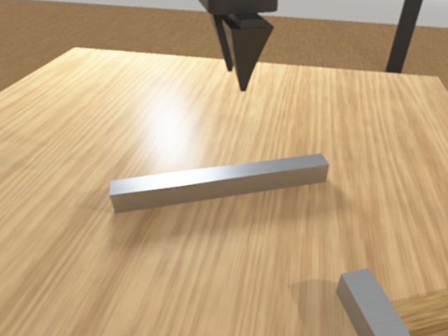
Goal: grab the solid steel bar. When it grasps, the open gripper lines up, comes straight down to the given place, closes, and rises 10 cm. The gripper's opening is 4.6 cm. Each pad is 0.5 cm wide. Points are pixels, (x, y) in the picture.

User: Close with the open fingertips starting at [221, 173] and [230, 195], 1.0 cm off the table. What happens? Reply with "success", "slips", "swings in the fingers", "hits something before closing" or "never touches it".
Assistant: success
